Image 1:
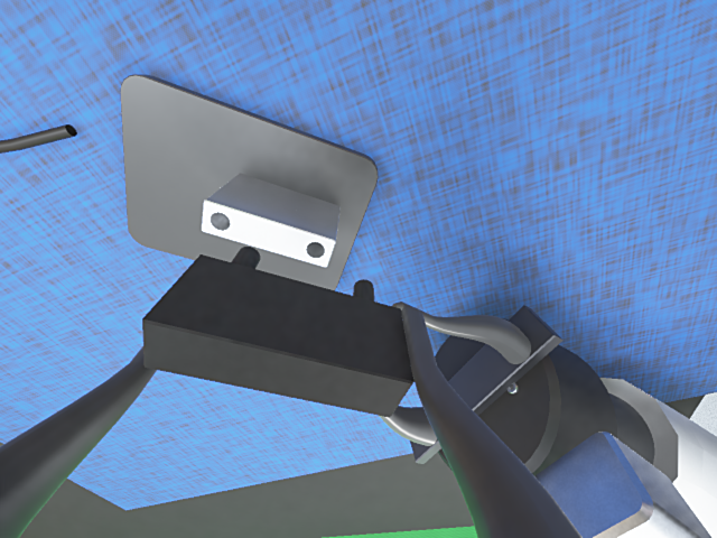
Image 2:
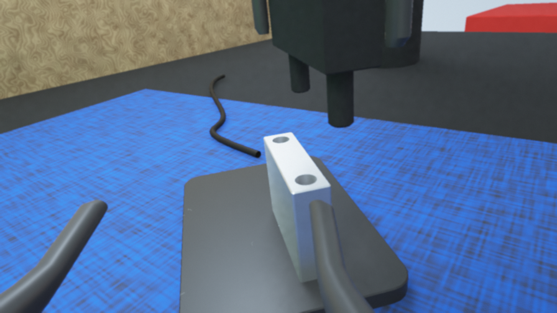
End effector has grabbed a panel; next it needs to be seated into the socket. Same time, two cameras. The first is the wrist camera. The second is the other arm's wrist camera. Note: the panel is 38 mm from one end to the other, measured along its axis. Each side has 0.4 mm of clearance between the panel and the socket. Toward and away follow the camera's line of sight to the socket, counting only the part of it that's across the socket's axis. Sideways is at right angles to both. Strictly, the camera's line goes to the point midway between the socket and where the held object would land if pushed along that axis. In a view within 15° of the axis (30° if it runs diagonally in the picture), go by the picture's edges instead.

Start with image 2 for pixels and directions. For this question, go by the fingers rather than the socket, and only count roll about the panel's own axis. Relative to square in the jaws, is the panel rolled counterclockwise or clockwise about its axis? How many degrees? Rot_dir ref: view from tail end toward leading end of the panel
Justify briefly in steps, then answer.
Across its leading end, its midline runs from (307, 106) to (327, 103)
Square in the fingers, that would run from (309, 107) to (326, 102)
So it's rolled about 19° clockwise
So: clockwise, 19°

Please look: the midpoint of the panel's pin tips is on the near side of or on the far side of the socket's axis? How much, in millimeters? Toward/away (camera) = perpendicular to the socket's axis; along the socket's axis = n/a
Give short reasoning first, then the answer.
Image 2: leading end at (317, 104), socket at (291, 157)
Image 1: leading end at (308, 271), socket at (269, 236)
Let g be the gap along the axis, d the offset away from image 2's camera, and s the offset to the right in image 2
s ≈ 9.7 mm
In image 2 it looks 14.6 mm out along the axis: 0.9 g + 0.44 d - 0.02 s = 14.6
In image 1 it looks 15.0 mm across the axis (right is positive): -1.0 d = 15.0
Solving: g = 23.8 mm, d = -15.0 mm
So: near side, 15.0 mm
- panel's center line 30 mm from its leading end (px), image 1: (289, 344)
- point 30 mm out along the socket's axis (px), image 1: (242, 282)
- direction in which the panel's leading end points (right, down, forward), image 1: [0.00, -0.53, 0.85]
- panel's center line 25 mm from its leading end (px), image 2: (313, 13)
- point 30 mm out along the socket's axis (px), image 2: (284, 74)
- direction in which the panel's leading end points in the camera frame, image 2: [0.10, 0.90, 0.43]
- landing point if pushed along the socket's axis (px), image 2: (321, 175)
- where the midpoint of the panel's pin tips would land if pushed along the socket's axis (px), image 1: (317, 237)
